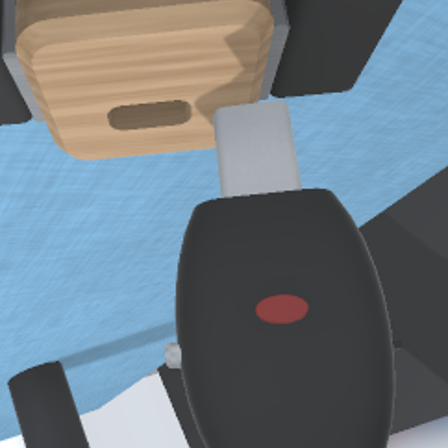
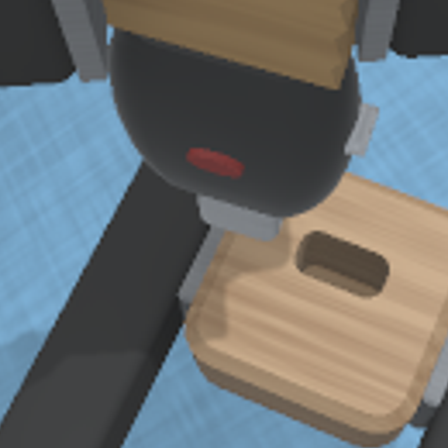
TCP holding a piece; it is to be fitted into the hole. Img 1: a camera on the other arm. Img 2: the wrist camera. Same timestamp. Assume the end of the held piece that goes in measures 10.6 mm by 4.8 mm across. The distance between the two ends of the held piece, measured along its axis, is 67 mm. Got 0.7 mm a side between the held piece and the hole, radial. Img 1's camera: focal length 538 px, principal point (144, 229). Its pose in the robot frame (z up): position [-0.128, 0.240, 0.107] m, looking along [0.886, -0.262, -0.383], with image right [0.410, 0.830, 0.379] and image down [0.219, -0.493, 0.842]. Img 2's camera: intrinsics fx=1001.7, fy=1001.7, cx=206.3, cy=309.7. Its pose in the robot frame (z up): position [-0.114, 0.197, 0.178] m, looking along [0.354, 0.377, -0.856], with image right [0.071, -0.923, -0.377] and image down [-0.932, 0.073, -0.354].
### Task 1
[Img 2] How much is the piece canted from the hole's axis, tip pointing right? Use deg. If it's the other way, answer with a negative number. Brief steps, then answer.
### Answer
Tip at (241, 217)
30 mm back along its center line: (235, 109)
If it were straight, that would be at (225, 112)
The difference has a component of 9.8 px right
At about 9.79 px/mm, that's 9.8 / 9.79 = 1.0 mm
Its tail end leans asin(1.0 / 30) = 2° that way, so its tip points left
So: -2
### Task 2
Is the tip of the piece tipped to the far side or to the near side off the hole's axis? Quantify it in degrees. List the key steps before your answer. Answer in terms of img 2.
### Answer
If it were straight, the piece would be seen about 21° from end-on
It's seen about 21° from end-on
Its tail end leans 21 - 21 = 0°
So: 0°
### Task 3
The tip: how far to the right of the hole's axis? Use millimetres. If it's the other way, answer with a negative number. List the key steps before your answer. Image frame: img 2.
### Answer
Tip at (241, 217), hole at (341, 264)
Gap along the axis ≈ 0.6 mm
Pushed straight in, it lands at (242, 218)
Its miss has a component of 98.5 px left
Scale that way ≈ 7.73 px/mm
Offset = 98.5 / 7.73 = 12.7 mm
So: -12.7
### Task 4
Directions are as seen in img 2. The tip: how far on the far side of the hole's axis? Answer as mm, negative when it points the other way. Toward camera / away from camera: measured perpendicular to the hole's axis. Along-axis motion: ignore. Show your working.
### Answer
Img 2: tip at (241, 217), hole at (341, 264)
Img 1: tip at (249, 112), hole at (149, 115)
Let g be the gap along the axis, d the offset away from img 2's camera, and s the offset to the right in img 2
s ≈ -12.8 mm
In img 2 it looks 4.5 mm out along the axis: 0.31 g + 0.94 d + 0.15 s = 4.5
In img 1 it looks 0.8 mm out along the axis: 0.83 g + 0.5 d + 0.24 s = 0.8
Solving: g = 0.7 mm, d = 6.6 mm
So: 6.6
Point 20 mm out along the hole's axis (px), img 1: (161, 245)
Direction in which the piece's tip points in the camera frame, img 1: [-0.05, -0.93, 0.35]
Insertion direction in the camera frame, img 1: [-0.07, -0.92, 0.37]
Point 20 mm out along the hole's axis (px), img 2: (349, 207)
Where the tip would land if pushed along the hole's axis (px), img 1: (249, 109)
